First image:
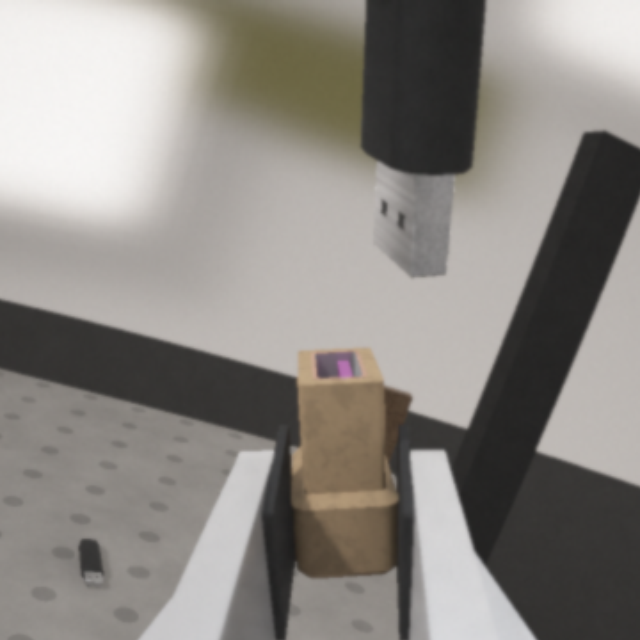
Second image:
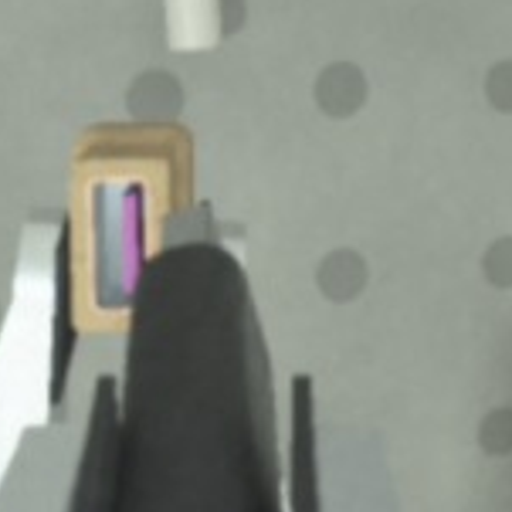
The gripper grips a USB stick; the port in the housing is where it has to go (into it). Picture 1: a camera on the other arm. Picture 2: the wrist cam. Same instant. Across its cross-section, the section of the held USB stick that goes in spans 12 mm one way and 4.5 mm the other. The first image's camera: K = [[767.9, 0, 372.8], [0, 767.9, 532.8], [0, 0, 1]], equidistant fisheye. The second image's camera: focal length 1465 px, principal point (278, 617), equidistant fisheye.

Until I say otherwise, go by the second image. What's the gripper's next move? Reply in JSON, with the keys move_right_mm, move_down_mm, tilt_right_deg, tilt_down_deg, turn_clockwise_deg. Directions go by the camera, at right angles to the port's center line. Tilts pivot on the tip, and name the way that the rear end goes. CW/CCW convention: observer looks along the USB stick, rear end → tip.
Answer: {"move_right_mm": -8.6, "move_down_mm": 0.1, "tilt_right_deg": -2, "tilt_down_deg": -14, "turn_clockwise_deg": 15}
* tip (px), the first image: (408, 259)
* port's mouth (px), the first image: (337, 364)
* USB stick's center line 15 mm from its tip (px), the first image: (416, 134)
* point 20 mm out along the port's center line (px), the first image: (332, 196)
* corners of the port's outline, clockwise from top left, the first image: (314, 353), (355, 351), (363, 377), (317, 379)
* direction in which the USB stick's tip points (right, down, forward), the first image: [-0.04, 0.76, 0.64]
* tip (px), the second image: (203, 267)
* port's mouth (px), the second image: (119, 245)
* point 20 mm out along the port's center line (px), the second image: (97, 288)
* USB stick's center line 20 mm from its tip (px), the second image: (203, 376)
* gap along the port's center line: 12 mm
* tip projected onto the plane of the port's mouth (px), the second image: (208, 243)
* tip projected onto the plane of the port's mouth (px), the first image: (408, 361)
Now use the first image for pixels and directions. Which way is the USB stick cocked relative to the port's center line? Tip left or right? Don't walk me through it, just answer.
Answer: left
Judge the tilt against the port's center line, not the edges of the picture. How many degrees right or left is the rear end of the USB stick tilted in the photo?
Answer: 3° right.
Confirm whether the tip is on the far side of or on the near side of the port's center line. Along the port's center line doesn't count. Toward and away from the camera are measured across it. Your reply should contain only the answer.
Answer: far side
